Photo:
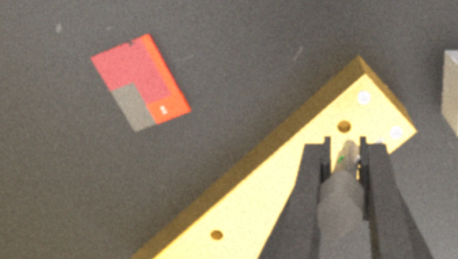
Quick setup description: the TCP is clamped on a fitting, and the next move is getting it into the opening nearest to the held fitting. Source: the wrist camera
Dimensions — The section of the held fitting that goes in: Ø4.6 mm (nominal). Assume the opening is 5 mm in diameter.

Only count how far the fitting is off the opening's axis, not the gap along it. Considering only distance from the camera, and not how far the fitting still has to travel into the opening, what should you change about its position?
Move it farther from the camera
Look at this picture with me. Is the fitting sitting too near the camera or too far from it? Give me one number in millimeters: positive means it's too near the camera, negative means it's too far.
+2.9 mm
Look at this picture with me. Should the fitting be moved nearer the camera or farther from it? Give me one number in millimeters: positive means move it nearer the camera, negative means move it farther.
-2.9 mm
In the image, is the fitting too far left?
No
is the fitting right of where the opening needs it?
yes
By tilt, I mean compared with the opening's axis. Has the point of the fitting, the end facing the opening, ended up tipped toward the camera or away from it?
Away from it
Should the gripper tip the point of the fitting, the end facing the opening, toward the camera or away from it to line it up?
Toward the camera
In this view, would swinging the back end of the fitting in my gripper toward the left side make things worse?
Yes
